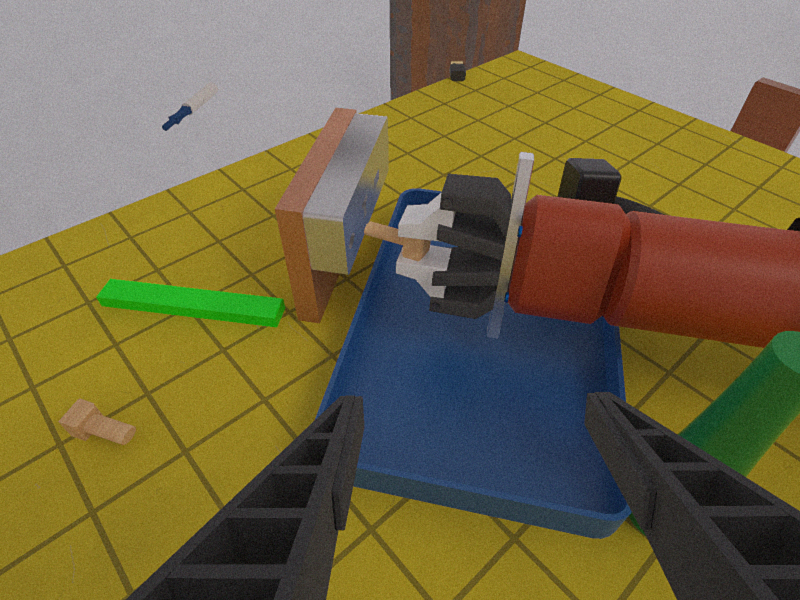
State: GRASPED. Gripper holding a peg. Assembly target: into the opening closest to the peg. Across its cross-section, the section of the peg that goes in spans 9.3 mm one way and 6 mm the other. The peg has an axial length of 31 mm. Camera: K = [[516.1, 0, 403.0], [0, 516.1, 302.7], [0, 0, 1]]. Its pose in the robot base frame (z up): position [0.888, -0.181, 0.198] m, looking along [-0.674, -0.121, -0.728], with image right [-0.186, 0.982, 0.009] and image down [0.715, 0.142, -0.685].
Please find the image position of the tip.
(368, 228)
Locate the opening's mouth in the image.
(351, 240)
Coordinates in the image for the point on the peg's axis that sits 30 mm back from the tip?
(424, 243)
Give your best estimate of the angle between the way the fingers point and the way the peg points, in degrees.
12 degrees
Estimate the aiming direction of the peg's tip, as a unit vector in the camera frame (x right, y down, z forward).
[-0.92, -0.29, 0.26]
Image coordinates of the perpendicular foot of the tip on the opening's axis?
(367, 242)
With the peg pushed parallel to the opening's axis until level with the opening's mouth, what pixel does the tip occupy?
(352, 226)
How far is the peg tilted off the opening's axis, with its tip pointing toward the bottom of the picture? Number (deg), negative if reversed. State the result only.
-8
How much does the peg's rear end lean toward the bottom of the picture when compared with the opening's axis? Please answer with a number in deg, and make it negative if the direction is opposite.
8
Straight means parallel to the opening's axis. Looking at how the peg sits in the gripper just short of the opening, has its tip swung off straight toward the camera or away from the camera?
Its tip has swung 10° away from the camera.
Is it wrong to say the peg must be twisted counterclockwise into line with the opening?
No
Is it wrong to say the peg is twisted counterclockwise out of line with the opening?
Yes
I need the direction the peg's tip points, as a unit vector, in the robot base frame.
[-0.21, -0.98, 0.00]
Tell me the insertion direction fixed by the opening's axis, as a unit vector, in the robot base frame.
[0.00, -1.00, 0.00]
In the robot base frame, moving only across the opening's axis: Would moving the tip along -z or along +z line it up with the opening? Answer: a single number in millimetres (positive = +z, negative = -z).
-6.7
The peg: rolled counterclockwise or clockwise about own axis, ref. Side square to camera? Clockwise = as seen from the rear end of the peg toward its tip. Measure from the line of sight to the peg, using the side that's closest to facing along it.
counterclockwise
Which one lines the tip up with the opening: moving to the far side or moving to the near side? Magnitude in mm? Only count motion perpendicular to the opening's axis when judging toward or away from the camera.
far side, 2.0 mm
